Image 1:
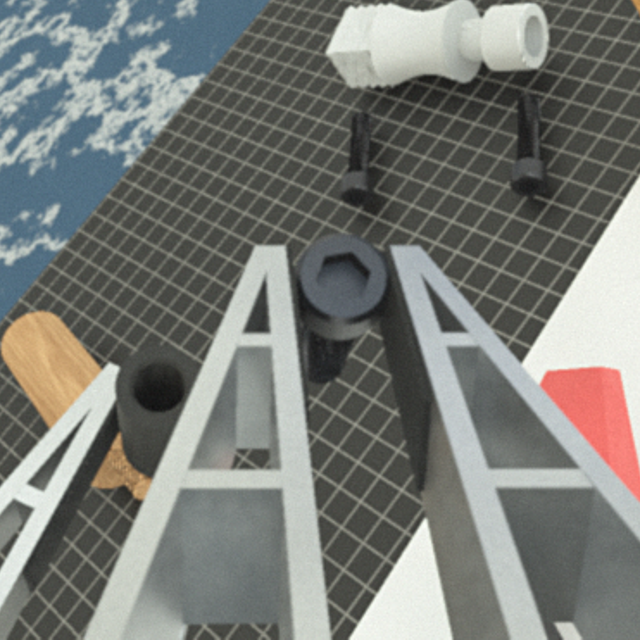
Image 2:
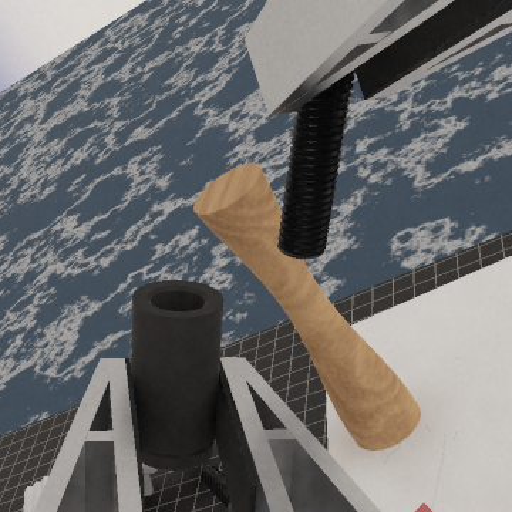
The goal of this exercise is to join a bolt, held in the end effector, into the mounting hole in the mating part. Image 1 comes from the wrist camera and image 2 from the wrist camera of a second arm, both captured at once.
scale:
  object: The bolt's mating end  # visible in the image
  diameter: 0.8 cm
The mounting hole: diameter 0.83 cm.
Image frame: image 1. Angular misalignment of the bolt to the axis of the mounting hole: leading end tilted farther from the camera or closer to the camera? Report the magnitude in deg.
7 degrees farther
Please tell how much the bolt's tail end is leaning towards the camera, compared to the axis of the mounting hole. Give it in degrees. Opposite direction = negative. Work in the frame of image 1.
7
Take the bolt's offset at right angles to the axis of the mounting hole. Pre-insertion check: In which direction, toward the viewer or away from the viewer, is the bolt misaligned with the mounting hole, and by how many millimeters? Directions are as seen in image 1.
Away from the viewer, 6.5 mm
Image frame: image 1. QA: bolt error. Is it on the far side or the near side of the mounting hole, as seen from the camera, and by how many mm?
Far side, 6.5 mm
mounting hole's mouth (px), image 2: (178, 298)
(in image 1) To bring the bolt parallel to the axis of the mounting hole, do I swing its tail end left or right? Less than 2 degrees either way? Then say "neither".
neither
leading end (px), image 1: (320, 360)
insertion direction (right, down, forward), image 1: [-0.04, 0.47, 0.88]
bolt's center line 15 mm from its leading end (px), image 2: (313, 163)
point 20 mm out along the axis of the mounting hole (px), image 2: (183, 170)
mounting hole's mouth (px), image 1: (159, 386)
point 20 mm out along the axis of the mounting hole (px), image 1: (157, 336)
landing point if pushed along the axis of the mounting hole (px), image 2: (299, 262)
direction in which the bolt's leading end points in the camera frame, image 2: [-0.02, 0.83, 0.55]
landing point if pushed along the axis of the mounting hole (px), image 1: (318, 365)
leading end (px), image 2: (300, 248)
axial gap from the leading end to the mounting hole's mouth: 2.4 mm
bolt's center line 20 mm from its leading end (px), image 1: (330, 322)
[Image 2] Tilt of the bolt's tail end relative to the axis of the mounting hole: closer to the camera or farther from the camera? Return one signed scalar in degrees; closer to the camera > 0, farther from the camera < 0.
6
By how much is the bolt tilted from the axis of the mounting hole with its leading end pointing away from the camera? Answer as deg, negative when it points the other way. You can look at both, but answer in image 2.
6
